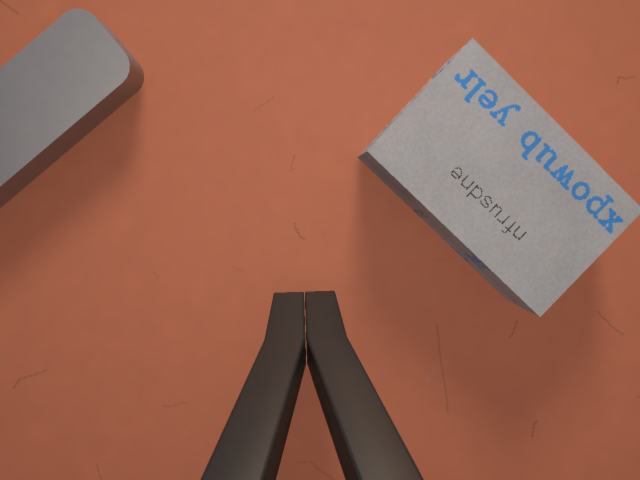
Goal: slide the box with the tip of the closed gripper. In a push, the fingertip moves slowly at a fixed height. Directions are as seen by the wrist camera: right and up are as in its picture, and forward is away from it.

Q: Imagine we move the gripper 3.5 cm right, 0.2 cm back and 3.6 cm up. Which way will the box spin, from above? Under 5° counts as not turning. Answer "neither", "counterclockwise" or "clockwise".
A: clockwise
